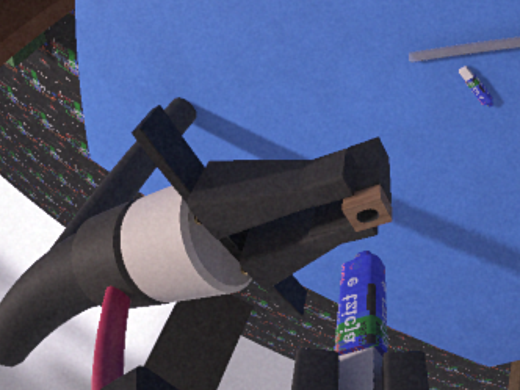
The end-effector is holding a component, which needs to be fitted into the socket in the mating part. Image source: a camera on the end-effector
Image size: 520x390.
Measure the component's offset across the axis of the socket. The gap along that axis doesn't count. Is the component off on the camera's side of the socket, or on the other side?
the other side
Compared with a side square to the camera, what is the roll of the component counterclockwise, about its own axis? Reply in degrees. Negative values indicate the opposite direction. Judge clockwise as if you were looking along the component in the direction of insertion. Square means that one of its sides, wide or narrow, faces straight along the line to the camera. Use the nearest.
27.9
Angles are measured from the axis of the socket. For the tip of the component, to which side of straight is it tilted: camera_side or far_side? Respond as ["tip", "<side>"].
["tip", "far_side"]
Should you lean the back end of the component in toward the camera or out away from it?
away
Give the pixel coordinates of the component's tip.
(364, 255)
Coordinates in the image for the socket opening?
(367, 215)
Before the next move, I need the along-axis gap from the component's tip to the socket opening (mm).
15.0
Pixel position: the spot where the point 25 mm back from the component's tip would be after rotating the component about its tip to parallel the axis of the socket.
(362, 318)
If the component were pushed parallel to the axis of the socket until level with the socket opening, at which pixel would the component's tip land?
(364, 223)
